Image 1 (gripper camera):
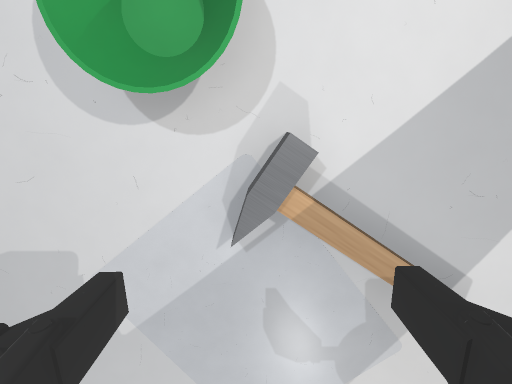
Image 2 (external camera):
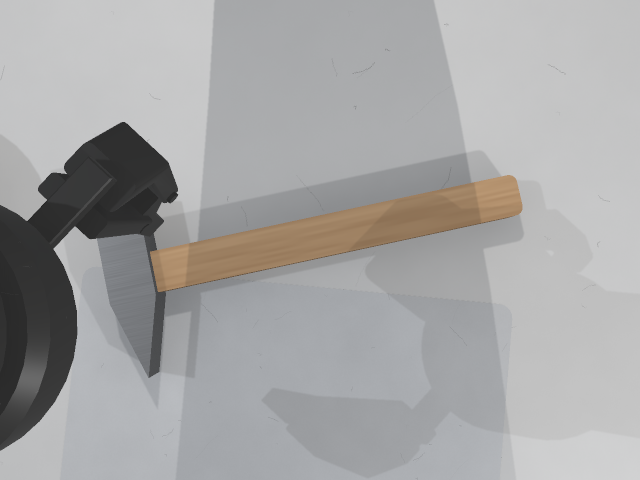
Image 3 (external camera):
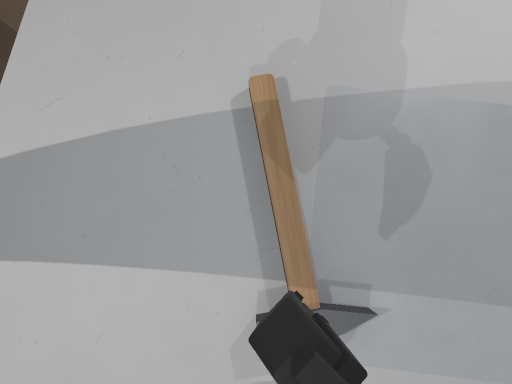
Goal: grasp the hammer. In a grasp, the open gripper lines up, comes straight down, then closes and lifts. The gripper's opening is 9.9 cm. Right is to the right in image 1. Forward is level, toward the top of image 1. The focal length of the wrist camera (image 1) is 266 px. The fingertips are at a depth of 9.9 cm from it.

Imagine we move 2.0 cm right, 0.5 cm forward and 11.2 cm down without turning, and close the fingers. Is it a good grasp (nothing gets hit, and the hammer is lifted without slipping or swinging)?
No
